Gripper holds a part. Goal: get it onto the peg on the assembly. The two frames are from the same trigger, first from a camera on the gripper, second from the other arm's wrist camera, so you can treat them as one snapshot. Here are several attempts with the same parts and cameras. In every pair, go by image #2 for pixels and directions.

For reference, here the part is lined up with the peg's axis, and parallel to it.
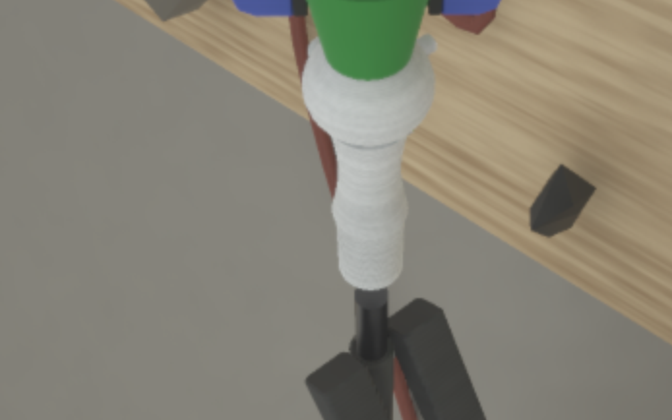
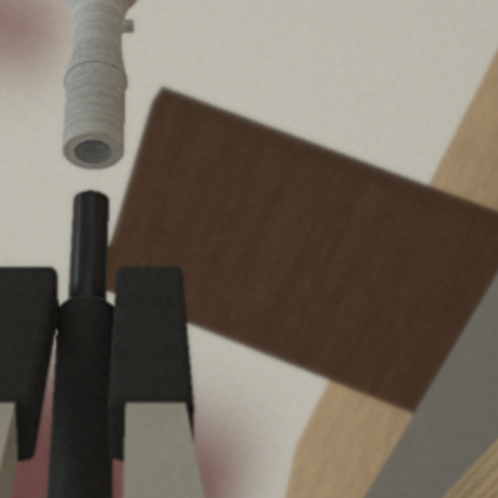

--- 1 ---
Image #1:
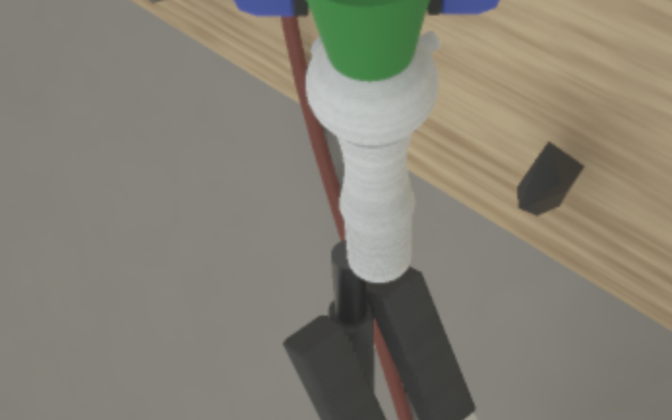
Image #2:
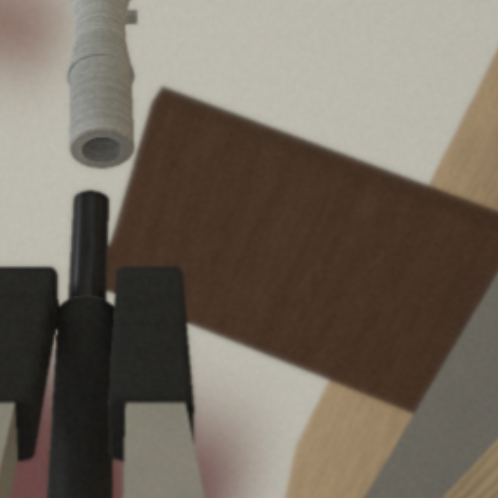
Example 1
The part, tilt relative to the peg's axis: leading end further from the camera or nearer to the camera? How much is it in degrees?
0°

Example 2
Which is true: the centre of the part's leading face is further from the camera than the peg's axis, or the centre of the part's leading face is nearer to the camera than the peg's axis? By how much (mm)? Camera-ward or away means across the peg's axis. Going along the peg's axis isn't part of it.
Nearer, 7 mm

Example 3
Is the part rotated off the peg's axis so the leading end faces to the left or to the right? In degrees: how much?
Right, 2°

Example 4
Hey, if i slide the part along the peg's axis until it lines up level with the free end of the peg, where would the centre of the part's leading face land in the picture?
(101, 177)

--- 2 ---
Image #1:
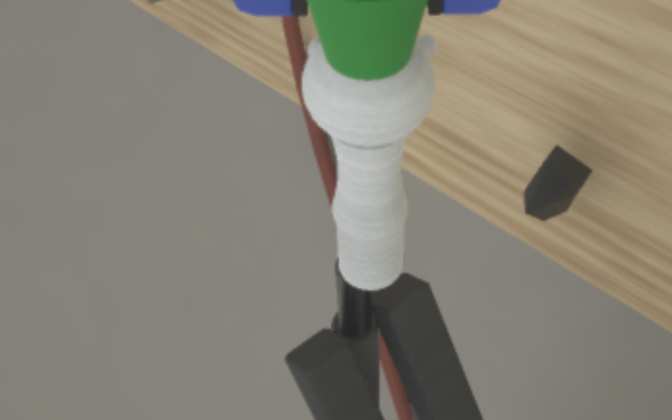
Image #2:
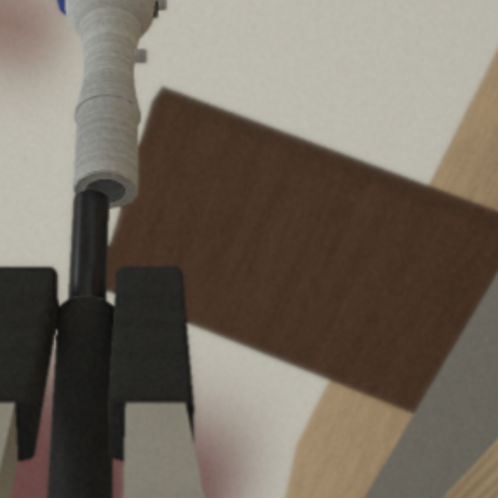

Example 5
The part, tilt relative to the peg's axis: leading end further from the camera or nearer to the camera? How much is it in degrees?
0°

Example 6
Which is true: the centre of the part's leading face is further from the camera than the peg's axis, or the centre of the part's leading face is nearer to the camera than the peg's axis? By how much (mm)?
Nearer, 2 mm

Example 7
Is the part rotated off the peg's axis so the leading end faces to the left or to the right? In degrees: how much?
0°

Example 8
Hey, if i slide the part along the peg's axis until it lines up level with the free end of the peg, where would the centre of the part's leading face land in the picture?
(105, 194)
